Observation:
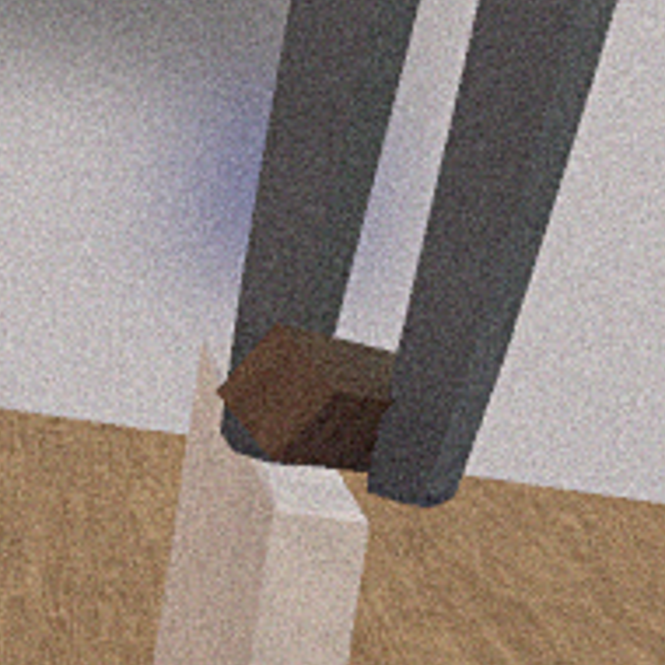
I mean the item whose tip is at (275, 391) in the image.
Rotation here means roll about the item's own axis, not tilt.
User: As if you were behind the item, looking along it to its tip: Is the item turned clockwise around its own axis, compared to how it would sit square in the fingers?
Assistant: No
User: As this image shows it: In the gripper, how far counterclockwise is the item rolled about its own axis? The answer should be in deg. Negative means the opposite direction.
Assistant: -31
